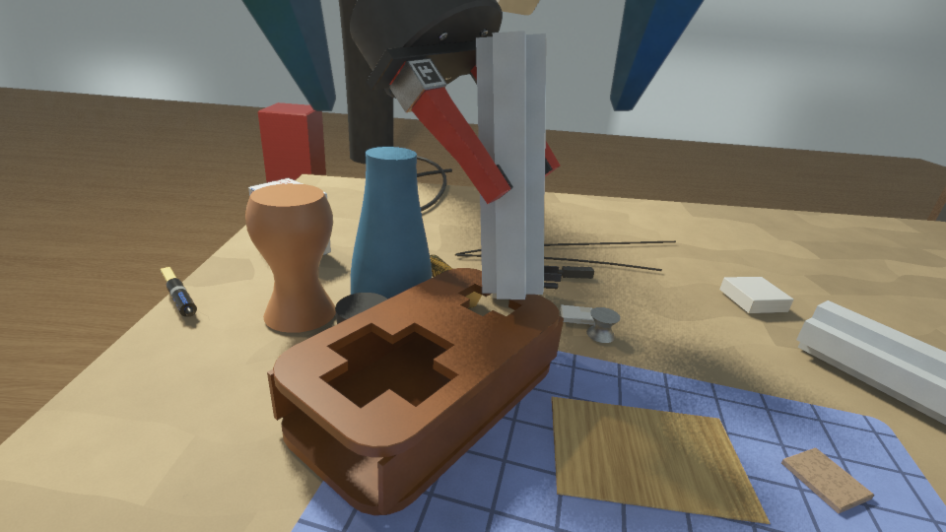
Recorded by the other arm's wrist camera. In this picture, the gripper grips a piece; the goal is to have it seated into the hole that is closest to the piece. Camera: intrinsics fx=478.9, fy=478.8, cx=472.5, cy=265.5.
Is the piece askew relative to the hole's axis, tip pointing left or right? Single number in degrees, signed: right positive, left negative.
7.2
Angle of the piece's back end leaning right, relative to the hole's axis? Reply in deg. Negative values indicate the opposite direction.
-7.2
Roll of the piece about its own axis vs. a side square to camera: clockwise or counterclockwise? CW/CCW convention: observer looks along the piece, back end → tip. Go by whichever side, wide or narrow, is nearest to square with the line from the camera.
clockwise
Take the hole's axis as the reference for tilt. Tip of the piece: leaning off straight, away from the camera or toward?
Toward
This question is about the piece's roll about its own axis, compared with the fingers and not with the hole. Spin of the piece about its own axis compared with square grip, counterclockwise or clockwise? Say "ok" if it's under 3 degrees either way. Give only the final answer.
counterclockwise
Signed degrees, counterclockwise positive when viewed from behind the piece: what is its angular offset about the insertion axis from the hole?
+28.6
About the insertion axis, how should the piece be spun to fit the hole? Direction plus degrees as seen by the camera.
CW 28.6°
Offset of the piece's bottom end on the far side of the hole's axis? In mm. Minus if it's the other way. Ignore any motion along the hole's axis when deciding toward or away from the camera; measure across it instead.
-1.9
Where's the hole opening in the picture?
(489,299)
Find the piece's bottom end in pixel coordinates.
(513,289)
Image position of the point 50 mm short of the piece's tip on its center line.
(512,206)
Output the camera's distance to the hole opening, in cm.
29.7 cm
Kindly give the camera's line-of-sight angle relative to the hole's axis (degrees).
59.1 degrees
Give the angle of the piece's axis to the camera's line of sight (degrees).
71.8 degrees
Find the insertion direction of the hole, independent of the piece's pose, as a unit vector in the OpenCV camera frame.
[-0.08, 0.89, 0.46]
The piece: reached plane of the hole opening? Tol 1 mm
no
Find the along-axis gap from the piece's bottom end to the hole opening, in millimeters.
9.9 mm
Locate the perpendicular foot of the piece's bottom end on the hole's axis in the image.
(491,285)
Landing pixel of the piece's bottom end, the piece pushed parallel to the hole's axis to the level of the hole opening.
(511,303)
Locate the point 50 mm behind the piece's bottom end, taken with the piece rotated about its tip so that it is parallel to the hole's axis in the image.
(523,211)
